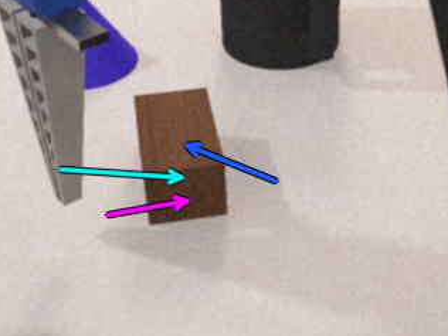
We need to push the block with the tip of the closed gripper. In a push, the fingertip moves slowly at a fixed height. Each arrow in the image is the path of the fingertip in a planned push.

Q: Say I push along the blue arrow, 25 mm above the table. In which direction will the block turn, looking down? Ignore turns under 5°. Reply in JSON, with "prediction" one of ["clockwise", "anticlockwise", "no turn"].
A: {"prediction": "clockwise"}
